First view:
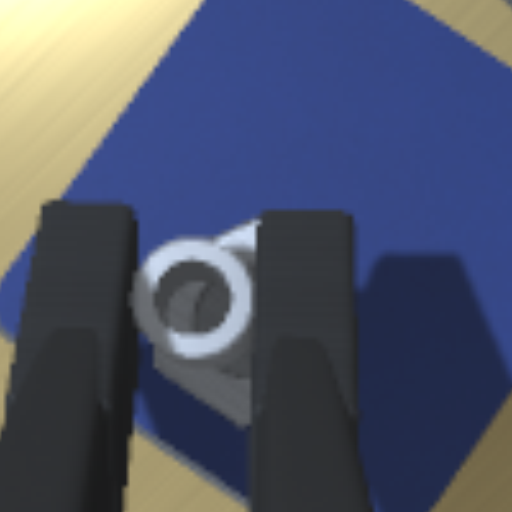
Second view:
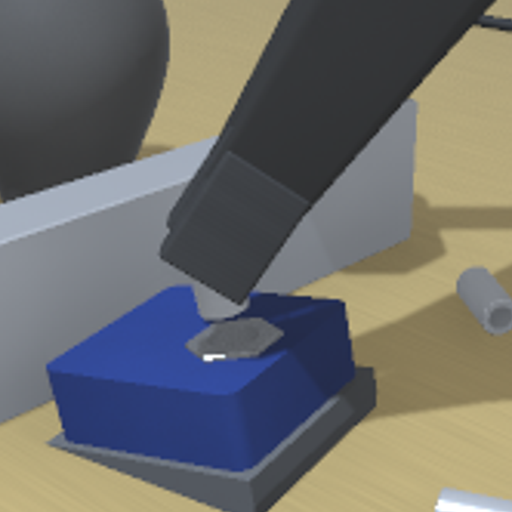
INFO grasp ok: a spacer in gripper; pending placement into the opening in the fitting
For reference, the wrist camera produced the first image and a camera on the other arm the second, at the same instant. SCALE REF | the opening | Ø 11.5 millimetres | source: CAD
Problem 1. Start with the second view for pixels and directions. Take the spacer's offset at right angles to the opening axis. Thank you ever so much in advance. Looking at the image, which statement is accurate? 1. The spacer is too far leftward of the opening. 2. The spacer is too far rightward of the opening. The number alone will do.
1
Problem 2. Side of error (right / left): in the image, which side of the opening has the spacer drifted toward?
Left
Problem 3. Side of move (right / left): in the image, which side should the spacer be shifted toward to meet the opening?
Right
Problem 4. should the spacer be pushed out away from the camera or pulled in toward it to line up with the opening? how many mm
pushed out away from the camera, 4.4 mm
